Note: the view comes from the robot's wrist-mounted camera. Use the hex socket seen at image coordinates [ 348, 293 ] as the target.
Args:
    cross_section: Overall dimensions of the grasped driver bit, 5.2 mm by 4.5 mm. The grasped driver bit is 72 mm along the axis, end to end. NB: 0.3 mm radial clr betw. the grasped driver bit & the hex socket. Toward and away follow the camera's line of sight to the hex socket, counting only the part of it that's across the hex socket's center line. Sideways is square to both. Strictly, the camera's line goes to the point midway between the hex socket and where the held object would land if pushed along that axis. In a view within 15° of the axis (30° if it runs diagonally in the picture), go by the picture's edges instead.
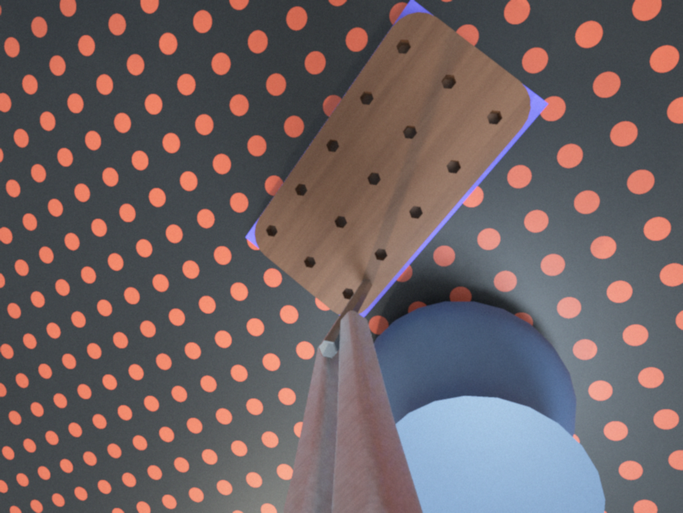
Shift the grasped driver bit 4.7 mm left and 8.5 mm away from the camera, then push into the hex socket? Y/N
Yes. It's already straight, so go ahead.
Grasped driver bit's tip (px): (366, 283)
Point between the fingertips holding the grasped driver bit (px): (342, 334)
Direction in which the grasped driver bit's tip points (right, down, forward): [0.20, -0.16, 0.96]
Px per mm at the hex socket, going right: 2.2
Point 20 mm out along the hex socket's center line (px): (339, 307)
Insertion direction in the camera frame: [0.20, -0.17, 0.97]
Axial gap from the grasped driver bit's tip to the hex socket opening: 0.2 mm
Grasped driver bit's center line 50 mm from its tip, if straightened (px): (345, 322)
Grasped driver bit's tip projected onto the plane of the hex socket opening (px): (366, 283)
